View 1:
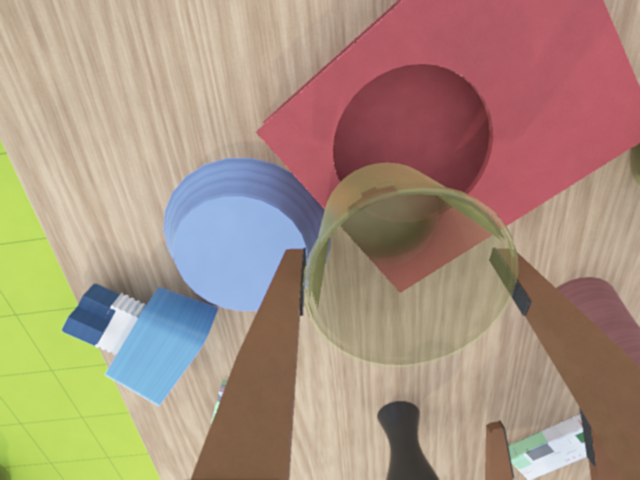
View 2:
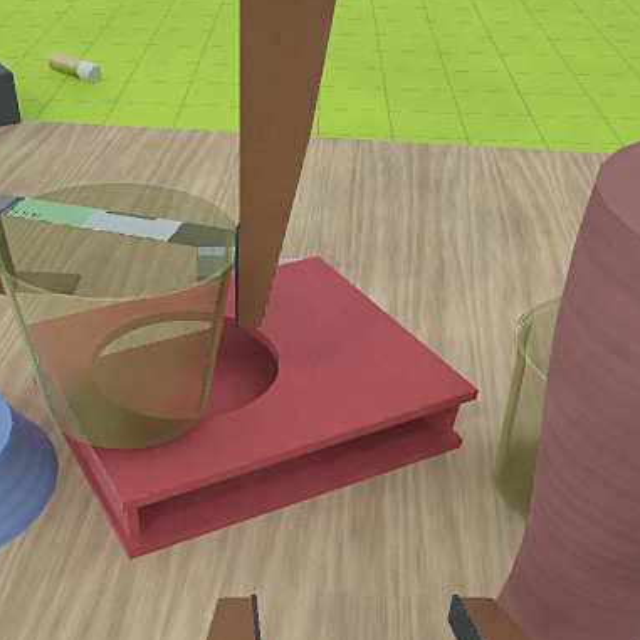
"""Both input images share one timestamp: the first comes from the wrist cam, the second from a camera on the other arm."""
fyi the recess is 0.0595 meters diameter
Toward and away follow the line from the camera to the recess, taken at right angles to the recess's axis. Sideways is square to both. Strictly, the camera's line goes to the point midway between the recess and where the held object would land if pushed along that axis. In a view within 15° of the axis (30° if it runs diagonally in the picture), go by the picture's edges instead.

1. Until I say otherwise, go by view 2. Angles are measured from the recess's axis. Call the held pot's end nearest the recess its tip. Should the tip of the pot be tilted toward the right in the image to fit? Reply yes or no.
yes
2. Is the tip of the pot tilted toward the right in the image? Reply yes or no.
no
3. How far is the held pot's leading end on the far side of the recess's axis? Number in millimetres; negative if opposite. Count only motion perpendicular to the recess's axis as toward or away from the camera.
-22.1
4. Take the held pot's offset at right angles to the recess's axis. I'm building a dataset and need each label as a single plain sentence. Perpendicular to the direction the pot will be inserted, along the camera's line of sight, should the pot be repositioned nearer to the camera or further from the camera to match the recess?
It should be repositioned further from the camera.
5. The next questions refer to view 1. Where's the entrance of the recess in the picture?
(412, 150)
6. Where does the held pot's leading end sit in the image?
(382, 219)
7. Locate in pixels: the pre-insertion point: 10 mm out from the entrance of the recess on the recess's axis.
(418, 158)
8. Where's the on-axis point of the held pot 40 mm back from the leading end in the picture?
(404, 275)
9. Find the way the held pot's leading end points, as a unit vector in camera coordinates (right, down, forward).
[-0.03, -0.45, 0.89]
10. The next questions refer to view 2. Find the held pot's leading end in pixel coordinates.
(126, 396)
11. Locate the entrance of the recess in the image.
(184, 360)
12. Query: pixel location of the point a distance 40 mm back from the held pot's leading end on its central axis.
(117, 262)
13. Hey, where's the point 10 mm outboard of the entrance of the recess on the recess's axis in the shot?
(184, 331)
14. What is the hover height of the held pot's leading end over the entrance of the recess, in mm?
3.5 mm
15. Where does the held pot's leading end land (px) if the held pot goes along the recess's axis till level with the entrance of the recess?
(127, 406)
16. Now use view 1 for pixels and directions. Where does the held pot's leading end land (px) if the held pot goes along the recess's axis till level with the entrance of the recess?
(381, 216)
